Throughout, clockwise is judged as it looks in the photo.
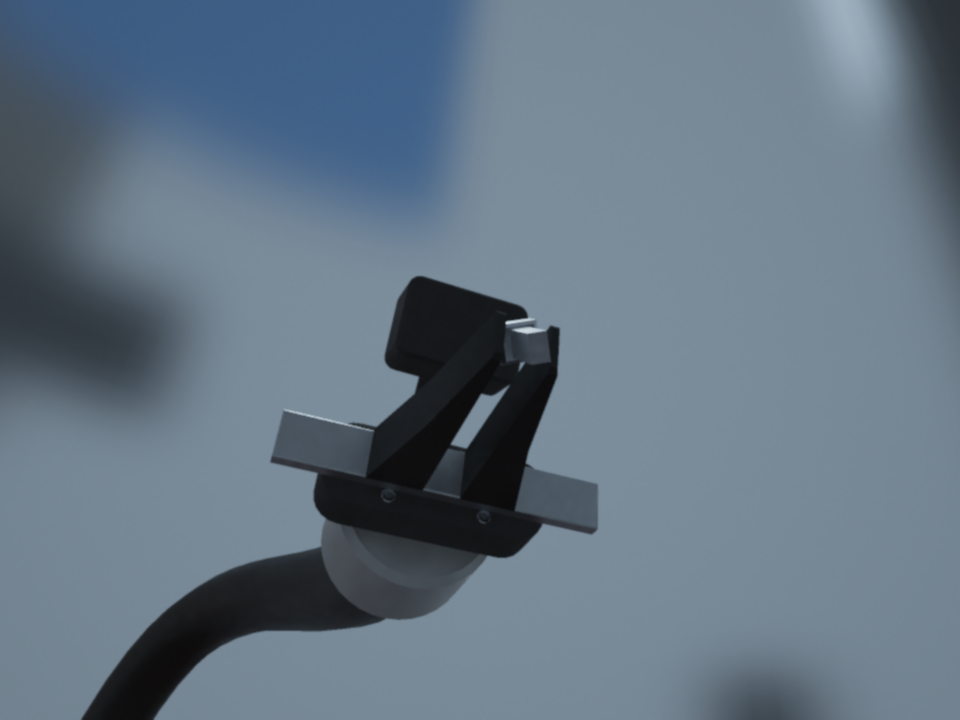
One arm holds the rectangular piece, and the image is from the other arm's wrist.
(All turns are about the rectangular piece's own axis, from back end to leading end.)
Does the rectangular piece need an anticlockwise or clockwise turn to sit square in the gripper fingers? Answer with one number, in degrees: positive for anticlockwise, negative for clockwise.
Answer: -23
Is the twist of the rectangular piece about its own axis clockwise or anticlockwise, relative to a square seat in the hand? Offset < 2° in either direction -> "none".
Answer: anticlockwise
